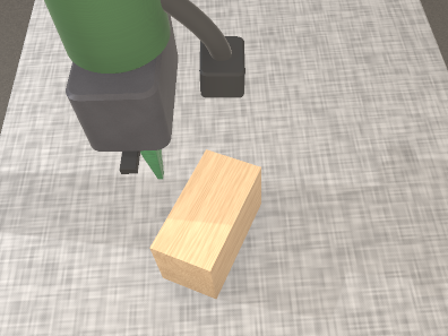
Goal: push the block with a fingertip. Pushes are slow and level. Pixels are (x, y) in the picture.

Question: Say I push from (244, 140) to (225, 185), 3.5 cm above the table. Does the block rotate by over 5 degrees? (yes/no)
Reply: no
